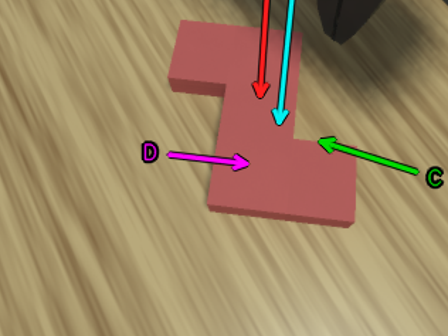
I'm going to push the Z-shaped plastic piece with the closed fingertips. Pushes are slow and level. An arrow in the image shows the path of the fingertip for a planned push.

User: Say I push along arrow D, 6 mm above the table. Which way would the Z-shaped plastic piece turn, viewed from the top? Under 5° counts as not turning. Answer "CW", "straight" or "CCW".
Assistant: CCW
